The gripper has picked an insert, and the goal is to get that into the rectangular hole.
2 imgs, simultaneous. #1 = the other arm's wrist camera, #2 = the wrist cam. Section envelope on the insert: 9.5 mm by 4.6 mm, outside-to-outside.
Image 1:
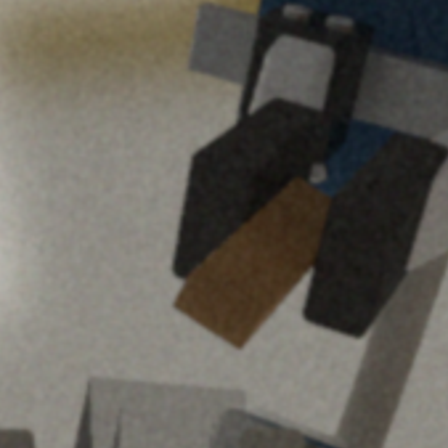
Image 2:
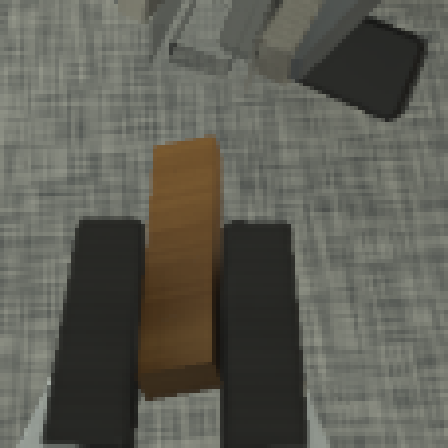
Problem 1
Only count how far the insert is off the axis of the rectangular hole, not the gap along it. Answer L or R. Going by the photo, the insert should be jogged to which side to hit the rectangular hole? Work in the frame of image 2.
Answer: L
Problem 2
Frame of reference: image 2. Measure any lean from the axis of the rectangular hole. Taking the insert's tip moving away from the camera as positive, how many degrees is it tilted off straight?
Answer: 19.4°
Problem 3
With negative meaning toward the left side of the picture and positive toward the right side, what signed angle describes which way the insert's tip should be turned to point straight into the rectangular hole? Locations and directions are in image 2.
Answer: +14.2°
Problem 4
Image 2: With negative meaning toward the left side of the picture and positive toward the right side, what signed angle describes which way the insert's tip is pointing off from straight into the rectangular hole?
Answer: -14.2°
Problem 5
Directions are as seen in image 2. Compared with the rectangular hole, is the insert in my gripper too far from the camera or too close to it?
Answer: It's too far from the camera.
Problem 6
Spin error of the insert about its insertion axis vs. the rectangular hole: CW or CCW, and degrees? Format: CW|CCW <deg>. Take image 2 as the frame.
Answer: CCW 20.3
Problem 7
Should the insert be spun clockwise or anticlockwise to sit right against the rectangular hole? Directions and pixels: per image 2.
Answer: clockwise
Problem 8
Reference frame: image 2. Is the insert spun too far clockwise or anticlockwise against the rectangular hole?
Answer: anticlockwise
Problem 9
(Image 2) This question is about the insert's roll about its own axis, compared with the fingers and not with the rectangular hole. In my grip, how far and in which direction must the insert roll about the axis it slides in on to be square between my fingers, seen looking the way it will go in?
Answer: 15.9° clockwise
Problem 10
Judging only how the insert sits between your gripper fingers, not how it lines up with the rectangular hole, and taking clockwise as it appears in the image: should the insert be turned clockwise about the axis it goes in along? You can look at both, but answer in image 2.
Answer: Yes
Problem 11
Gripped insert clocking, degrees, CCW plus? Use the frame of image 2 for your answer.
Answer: +15.9°
